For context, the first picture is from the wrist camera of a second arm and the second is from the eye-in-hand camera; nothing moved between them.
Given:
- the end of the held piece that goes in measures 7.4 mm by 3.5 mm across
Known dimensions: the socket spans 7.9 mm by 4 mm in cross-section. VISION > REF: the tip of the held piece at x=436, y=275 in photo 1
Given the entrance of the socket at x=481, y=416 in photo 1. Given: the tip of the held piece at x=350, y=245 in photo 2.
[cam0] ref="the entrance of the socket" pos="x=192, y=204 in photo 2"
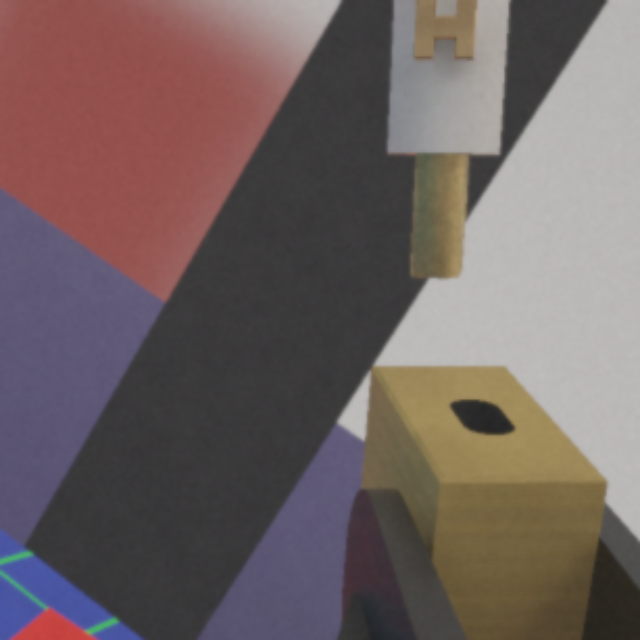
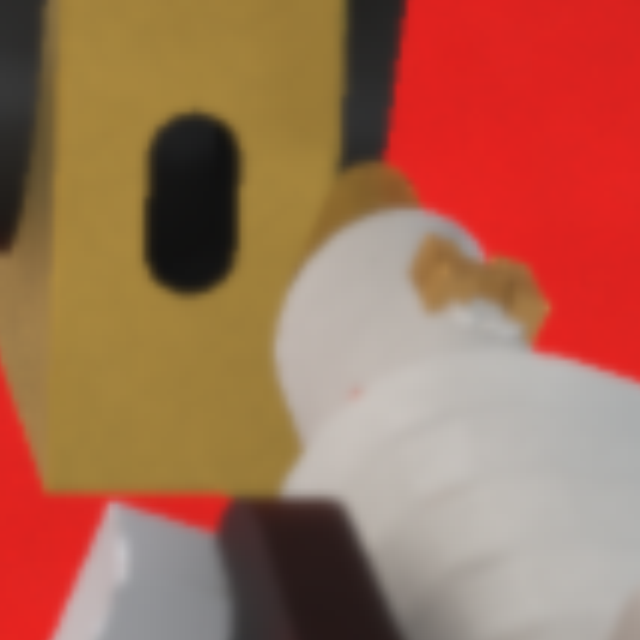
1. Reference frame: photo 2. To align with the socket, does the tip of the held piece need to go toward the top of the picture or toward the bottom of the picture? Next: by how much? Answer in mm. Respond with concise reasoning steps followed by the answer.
Leading end at x=350, y=245, socket at x=192, y=204
Gap along the axis ≈ 11.2 mm
Pushed straight in, it lands at x=306, y=196
Its miss has a component of 7.2 px toward the top of the picture
Scale that way ≈ 23.46 px/mm
Offset = 7.2 / 23.46 = 0.3 mm
Answer: Down, 0.3 mm
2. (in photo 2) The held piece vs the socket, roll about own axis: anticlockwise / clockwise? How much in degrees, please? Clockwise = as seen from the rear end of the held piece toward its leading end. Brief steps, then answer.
Across its leading end, its midline runs from x=308, y=231 to x=391, y=259
Matched to the socket, that would run from x=305, y=245 to x=395, y=245
So it's rolled about 18° clockwise
Answer: Clockwise, 18°
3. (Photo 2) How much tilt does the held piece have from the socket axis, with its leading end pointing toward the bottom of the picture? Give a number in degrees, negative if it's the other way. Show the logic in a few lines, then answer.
Leading end at x=350, y=245
30 mm back along its center line: x=493, y=583
If it were straight, that would be at x=507, y=421
The difference has a component of 166.5 px toward the bottom of the picture
At about 30.58 px/mm, that's 166.5 / 30.58 = 5.4 mm
Its rear end leans asin(5.4 / 30) = 10° that way, so its leading end points toward the top of the picture
Answer: -10
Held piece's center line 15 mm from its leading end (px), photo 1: x=448, y=59
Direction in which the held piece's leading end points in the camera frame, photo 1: [-0.01, 0.97, 0.24]
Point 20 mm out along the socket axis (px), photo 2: x=259, y=298
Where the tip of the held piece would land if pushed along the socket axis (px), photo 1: x=422, y=418
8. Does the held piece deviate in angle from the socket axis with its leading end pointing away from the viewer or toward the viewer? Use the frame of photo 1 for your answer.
Toward
